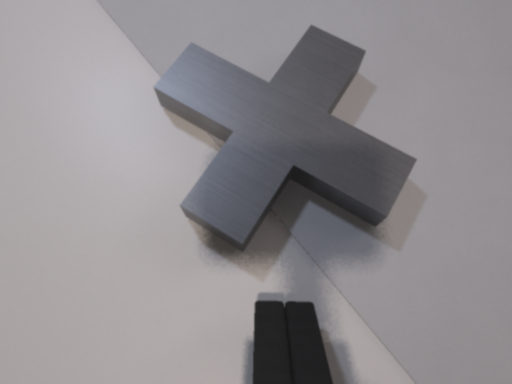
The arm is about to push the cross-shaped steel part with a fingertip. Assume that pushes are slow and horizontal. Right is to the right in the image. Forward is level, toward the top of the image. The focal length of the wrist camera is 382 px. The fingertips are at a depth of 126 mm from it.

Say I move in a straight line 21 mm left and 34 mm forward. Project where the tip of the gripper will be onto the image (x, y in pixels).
[223, 218]

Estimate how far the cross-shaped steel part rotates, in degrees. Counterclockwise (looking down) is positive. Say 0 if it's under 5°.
-15
